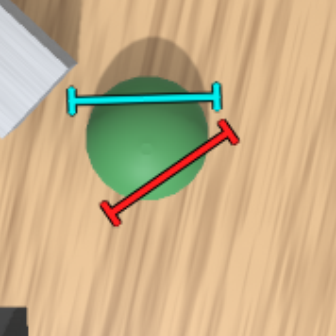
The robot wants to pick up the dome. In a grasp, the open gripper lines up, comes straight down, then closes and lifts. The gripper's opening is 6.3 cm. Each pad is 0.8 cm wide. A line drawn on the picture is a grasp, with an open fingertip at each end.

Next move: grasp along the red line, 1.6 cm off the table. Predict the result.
It slips out of the fingers as they lift.
